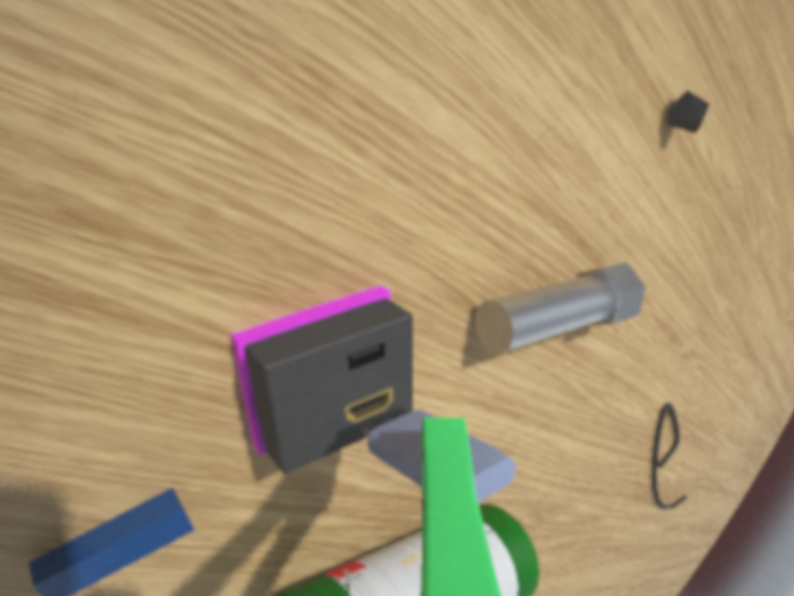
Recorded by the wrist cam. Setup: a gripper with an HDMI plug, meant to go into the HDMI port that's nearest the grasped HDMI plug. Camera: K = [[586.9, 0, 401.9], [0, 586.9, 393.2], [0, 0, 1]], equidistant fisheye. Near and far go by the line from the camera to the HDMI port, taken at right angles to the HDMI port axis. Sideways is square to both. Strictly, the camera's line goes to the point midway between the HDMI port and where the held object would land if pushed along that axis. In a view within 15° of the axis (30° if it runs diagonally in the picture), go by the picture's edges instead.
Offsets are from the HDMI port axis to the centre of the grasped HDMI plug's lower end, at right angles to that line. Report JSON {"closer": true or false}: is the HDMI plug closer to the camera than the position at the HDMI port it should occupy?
{"closer": true}
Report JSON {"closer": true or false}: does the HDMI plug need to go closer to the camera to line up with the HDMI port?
{"closer": false}
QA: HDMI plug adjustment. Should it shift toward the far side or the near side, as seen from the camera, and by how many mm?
Far side, 4 mm
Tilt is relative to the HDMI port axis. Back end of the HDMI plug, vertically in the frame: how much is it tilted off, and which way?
7°, up
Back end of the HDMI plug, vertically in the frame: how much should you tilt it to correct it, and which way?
7°, down
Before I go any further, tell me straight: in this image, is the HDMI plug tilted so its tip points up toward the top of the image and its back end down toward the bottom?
No
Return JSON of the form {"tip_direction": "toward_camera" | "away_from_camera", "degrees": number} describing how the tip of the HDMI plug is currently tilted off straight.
{"tip_direction": "away_from_camera", "degrees": 10}
